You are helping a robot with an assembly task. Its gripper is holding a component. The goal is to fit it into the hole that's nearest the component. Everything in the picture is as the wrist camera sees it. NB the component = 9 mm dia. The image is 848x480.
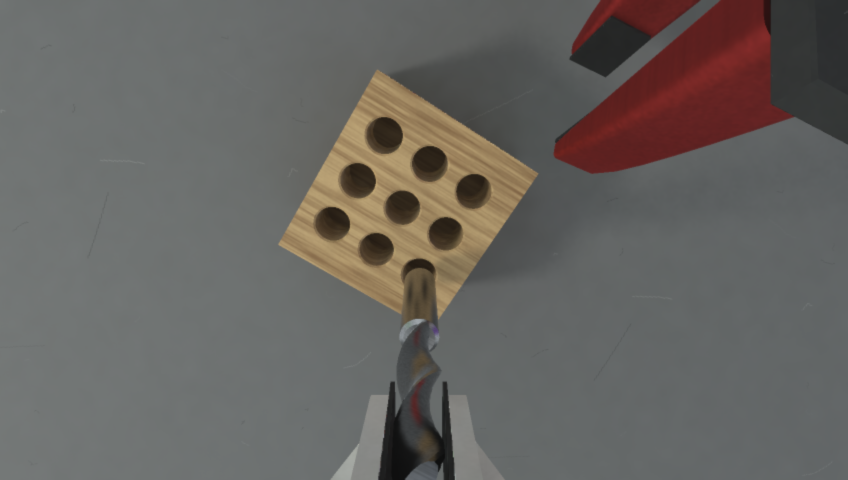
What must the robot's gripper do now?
It's lined up and straight, so slide it straight in.
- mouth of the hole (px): [419, 275]
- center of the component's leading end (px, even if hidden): [419, 281]
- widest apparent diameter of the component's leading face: 25 px
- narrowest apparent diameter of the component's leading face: 23 px
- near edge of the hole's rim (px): [419, 258]
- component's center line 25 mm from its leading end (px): [419, 318]
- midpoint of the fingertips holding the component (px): [418, 412]
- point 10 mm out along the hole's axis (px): [419, 287]
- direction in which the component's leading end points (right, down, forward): [0.00, -0.28, 0.96]
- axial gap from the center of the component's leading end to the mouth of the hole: 5.7 mm
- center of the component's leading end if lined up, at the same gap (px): [419, 281]
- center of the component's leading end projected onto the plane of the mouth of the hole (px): [420, 274]
